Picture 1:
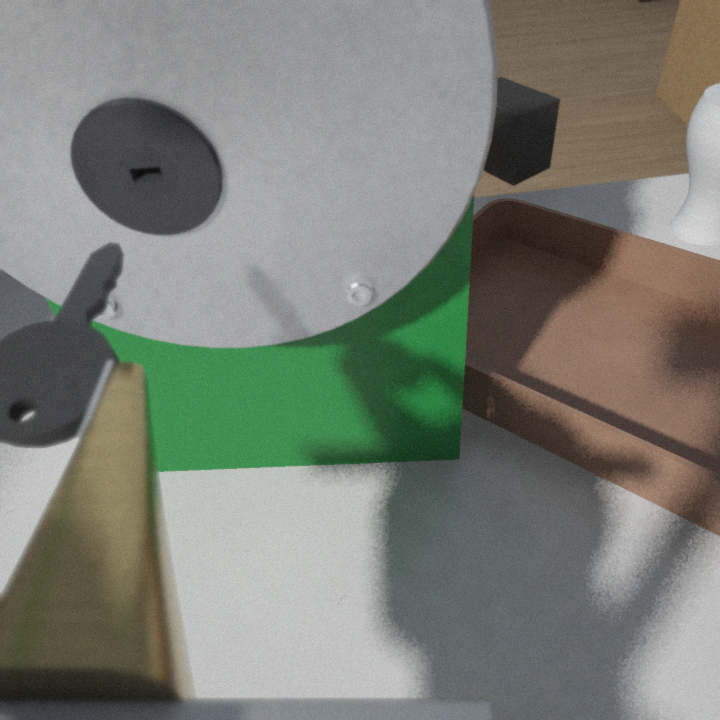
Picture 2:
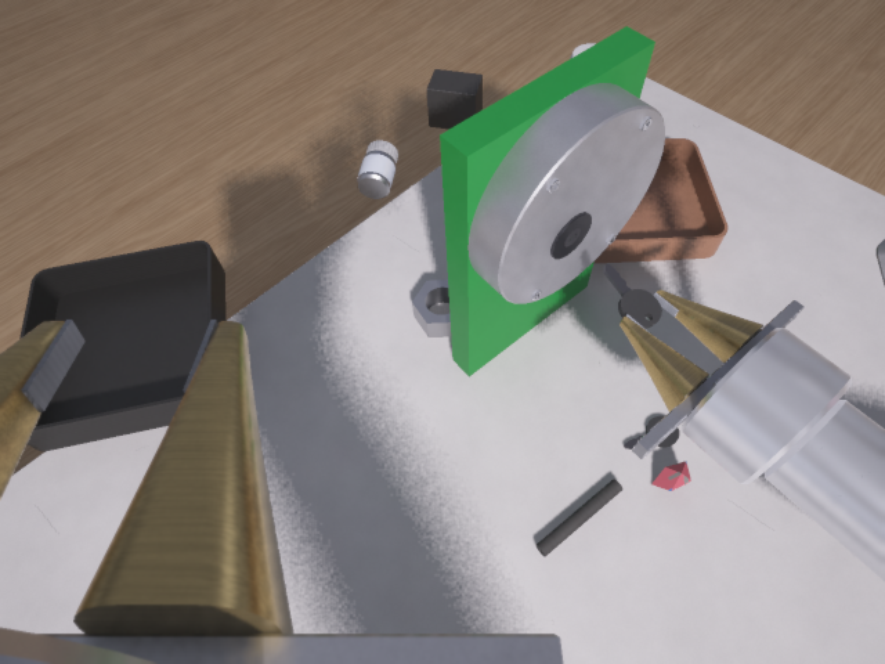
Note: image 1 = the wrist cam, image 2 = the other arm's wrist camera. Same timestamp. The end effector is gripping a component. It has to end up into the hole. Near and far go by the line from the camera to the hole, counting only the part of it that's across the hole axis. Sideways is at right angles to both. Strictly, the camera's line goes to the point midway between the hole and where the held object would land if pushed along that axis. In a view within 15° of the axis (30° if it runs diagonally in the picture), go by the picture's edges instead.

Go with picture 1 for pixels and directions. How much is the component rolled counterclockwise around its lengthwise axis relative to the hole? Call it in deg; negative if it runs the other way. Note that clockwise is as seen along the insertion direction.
-4
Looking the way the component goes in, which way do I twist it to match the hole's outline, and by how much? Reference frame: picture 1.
Counterclockwise, 4°
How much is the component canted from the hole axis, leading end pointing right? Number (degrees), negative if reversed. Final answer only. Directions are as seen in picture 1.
2
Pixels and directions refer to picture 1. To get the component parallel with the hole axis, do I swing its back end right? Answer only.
Yes
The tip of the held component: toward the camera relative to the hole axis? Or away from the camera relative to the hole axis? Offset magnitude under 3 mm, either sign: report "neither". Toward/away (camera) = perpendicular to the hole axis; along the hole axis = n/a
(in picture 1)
neither
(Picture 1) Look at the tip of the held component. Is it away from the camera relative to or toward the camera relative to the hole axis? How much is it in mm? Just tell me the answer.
1.0 mm away
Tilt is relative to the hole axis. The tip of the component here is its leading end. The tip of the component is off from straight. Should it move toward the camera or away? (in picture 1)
away
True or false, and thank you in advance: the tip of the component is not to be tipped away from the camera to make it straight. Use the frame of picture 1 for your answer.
False
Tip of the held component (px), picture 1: (116, 248)
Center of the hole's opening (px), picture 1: (146, 174)
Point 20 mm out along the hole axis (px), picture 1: (119, 229)
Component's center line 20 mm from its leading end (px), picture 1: (70, 336)
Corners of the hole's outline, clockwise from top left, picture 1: (128, 168), (160, 166), (164, 180), (133, 182)
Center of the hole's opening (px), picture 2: (572, 237)
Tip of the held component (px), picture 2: (605, 265)
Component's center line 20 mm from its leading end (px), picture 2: (629, 295)
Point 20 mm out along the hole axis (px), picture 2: (600, 259)
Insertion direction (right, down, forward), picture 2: [-0.63, -0.64, 0.44]
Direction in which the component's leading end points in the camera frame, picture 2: [-0.50, -0.79, 0.35]
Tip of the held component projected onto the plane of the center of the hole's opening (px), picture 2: (572, 238)
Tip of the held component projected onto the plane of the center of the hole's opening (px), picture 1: (149, 180)
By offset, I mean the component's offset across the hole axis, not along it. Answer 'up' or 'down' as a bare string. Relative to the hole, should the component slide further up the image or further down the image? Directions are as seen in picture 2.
up
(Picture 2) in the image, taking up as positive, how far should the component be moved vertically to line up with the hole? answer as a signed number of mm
+0.7 mm
